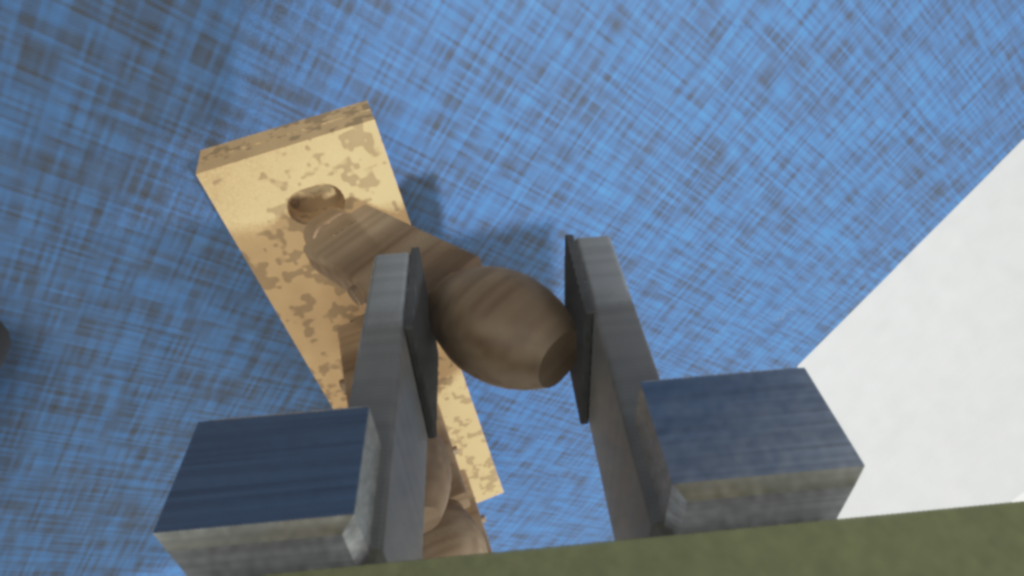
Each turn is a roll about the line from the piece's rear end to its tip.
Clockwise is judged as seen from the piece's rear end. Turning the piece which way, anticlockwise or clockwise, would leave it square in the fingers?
clockwise
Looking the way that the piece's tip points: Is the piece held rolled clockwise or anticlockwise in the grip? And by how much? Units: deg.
anticlockwise, 12 degrees
